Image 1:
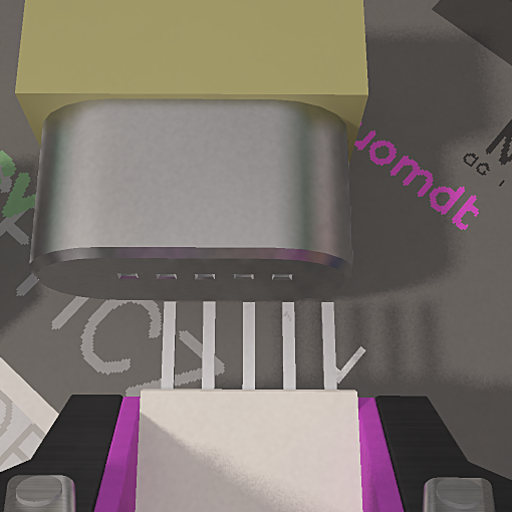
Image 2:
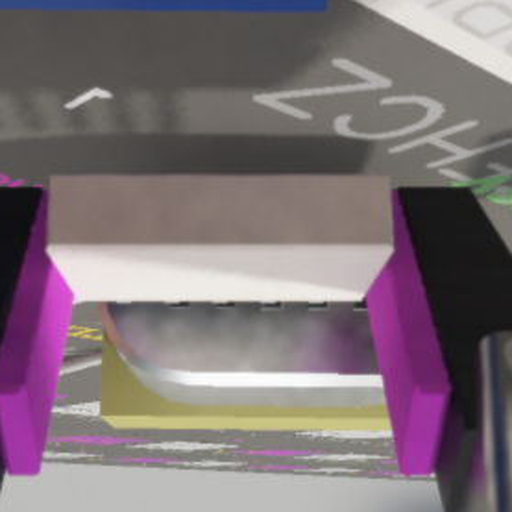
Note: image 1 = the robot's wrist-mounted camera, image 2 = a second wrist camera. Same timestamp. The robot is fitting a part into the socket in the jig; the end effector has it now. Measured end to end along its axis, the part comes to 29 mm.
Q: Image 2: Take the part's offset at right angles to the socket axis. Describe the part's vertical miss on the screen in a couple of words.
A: Too far down
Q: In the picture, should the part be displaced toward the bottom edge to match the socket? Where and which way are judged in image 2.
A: No
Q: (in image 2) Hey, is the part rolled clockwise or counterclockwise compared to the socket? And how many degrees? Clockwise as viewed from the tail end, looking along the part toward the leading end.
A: 1 deg counterclockwise
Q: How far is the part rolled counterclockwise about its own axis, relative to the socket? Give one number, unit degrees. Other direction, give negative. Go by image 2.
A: +1
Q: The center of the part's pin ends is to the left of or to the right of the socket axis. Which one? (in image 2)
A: left
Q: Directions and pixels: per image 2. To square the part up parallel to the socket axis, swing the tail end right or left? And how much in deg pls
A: 0 deg
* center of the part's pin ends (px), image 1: (248, 303)
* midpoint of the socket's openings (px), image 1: (204, 276)
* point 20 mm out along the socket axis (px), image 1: (201, 434)
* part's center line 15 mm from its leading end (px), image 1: (248, 423)
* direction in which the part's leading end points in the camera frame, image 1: [0.01, -0.91, 0.41]
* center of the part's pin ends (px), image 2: (219, 296)
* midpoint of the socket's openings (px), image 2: (272, 298)
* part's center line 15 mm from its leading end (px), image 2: (219, 259)
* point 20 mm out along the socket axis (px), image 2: (284, 249)
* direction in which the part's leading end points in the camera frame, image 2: [0.00, 0.29, 0.96]
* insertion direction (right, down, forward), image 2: [0.00, 0.29, 0.96]
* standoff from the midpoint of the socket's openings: 3.7 mm
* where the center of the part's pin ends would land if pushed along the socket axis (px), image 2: (219, 303)
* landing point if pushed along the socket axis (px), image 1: (248, 275)
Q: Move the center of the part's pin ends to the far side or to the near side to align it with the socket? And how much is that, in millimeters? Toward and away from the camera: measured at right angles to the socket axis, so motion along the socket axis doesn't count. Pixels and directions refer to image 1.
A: 0.7 mm to the far side
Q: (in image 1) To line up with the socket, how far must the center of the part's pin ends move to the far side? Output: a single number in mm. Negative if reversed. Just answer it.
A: +0.7
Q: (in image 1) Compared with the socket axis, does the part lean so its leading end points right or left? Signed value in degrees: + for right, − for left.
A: 0
